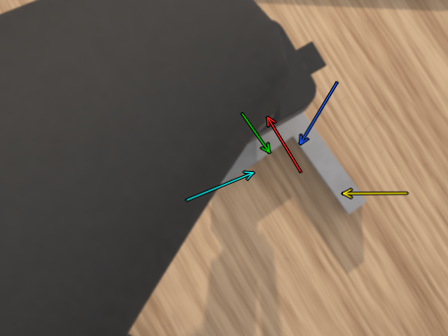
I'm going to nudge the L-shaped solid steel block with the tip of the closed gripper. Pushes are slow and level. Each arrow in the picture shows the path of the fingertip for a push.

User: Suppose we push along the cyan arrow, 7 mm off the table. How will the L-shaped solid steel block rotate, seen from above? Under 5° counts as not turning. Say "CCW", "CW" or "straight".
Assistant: straight
